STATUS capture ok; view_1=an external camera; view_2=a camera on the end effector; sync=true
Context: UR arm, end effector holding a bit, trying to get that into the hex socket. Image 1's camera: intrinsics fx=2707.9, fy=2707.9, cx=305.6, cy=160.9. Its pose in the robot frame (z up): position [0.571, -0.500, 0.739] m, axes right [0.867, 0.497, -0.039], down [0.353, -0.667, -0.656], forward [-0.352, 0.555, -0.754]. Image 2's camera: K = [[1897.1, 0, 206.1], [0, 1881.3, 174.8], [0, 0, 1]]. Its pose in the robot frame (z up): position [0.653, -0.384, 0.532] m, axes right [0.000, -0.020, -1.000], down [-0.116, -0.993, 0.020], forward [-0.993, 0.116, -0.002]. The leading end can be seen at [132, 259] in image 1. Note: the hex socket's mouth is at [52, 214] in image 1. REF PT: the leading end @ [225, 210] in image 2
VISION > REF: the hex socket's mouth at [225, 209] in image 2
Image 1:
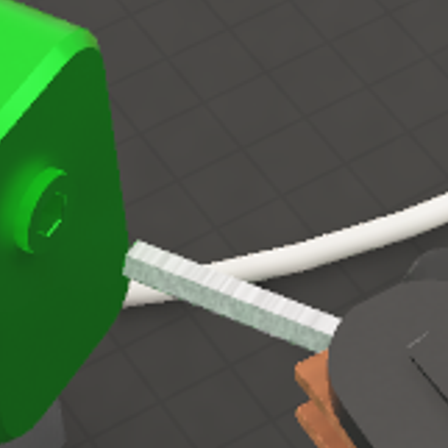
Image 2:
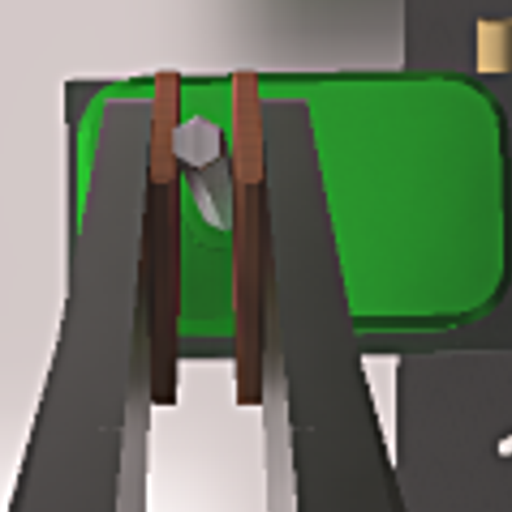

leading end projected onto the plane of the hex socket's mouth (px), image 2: [224, 220]
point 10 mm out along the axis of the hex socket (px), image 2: [226, 199]
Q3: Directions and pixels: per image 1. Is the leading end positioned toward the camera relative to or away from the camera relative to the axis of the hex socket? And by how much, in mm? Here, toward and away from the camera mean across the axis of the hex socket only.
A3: toward, 1 mm
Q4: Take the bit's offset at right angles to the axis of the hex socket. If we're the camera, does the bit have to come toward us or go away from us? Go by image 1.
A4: away from us
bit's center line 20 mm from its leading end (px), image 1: [305, 327]
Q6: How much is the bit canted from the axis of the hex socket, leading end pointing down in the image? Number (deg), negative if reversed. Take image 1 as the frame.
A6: +2
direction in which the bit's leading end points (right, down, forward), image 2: [0.05, 0.12, 0.99]
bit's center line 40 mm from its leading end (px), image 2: [205, 159]
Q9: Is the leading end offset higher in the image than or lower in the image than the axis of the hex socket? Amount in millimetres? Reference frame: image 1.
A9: lower, 1 mm
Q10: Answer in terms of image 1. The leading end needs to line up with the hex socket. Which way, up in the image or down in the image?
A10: up
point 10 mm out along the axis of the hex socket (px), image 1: [135, 250]
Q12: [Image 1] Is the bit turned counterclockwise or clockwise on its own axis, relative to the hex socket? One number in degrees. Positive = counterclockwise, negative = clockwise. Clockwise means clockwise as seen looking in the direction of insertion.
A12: -1
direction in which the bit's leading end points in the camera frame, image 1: [-0.87, -0.32, 0.39]
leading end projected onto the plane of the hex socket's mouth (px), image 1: [45, 221]
